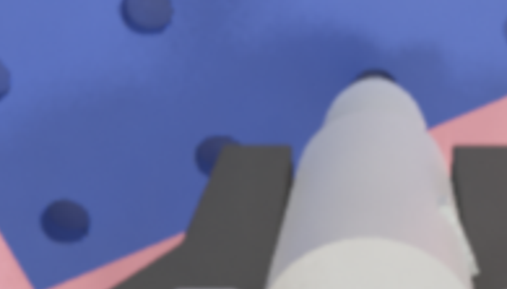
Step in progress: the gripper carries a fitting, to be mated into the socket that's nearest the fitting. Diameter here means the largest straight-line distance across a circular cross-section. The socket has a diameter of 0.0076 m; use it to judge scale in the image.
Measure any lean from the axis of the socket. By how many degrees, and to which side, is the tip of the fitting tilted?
5.5° to the right
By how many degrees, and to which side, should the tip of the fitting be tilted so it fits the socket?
5.5° to the left
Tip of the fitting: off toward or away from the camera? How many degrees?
Away, 4.4°
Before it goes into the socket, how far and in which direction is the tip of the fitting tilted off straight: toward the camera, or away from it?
4.4° away from the camera
